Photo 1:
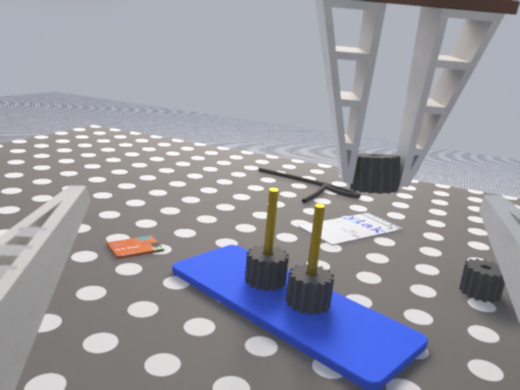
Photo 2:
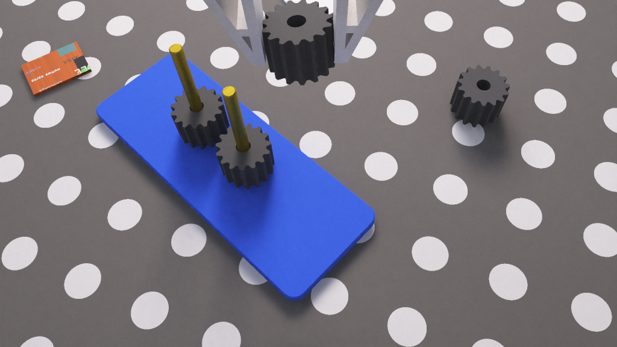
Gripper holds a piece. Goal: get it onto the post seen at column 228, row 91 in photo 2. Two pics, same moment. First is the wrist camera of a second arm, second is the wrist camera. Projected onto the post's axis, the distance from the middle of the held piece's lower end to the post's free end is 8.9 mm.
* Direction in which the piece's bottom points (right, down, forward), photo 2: [0.10, 0.60, 0.79]
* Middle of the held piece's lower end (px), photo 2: [302, 61]
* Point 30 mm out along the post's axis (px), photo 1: [327, 148]
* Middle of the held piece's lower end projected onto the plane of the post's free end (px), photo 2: [303, 77]
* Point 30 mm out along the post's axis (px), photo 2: [213, 34]
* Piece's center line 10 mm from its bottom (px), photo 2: [299, 40]
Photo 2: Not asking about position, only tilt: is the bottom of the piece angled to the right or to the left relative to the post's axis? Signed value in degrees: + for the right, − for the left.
3
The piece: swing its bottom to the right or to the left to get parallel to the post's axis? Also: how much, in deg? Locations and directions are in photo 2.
3° left
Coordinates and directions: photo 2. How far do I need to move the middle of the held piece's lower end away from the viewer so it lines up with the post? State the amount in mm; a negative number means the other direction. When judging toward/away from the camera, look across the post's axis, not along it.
-1
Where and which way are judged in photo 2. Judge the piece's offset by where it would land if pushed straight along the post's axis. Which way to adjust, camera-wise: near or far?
Near.
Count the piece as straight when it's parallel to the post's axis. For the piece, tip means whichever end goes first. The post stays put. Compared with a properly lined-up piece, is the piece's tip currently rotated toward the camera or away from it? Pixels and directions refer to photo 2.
The tip is rotated 8° toward the camera.
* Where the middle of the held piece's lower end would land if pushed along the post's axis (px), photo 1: [371, 205]
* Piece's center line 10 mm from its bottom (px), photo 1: [374, 170]
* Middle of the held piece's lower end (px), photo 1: [373, 189]
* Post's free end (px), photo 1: [320, 205]
